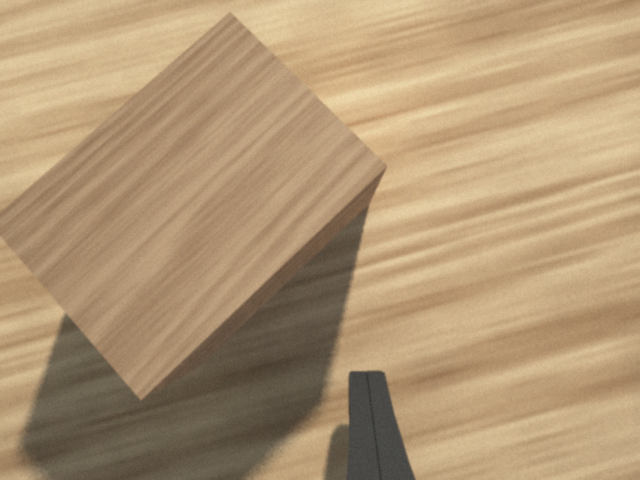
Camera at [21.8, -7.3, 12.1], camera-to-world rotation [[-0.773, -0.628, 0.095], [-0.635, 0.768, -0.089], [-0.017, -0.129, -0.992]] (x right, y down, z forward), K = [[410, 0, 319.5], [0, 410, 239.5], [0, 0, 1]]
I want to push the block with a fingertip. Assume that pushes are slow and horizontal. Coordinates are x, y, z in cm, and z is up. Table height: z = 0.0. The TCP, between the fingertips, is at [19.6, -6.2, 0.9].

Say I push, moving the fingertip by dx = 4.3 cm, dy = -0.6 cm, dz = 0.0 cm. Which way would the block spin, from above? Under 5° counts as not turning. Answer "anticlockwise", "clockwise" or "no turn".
no turn

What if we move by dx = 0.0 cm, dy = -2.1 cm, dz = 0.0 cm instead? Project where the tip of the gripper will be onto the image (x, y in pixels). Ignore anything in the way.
[415, 314]
